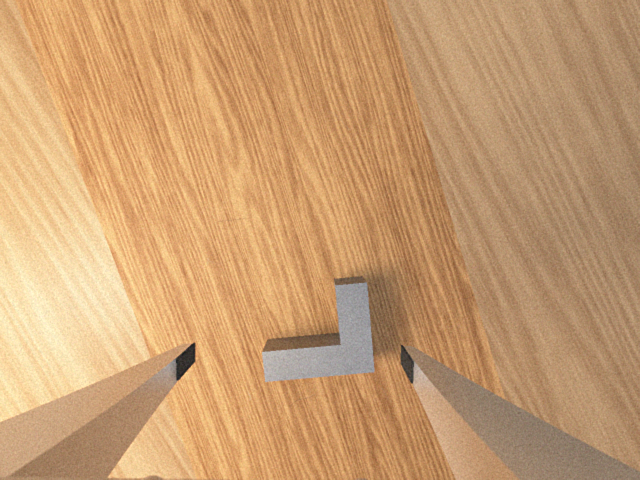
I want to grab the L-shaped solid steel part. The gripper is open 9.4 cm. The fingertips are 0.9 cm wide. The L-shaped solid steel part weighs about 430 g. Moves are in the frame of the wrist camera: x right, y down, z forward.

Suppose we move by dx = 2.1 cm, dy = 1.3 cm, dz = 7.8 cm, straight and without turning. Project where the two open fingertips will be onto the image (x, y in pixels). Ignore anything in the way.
[268, 330] and [401, 331]

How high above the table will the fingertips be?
1.1 cm

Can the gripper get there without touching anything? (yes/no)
yes

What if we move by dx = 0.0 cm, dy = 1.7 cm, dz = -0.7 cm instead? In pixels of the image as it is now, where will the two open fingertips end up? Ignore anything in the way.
[188, 397] and [404, 400]

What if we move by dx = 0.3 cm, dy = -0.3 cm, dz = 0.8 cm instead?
[208, 339] and [402, 341]

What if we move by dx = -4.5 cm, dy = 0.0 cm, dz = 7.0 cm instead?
[169, 315] and [307, 316]

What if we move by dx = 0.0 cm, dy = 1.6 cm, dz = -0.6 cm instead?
[190, 394] and [405, 396]
